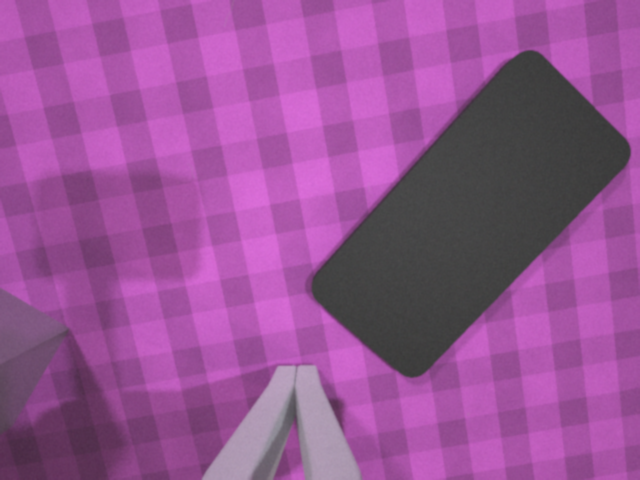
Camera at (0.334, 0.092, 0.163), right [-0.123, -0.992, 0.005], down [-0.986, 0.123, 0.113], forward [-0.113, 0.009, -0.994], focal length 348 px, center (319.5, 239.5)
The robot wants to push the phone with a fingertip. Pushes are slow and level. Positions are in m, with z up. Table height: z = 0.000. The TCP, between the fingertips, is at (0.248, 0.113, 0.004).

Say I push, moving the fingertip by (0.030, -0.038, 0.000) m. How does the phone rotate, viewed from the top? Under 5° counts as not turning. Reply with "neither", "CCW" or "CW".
neither

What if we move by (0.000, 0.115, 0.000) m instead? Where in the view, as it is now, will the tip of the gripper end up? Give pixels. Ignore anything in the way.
(61, 411)

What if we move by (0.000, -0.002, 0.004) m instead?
(300, 386)
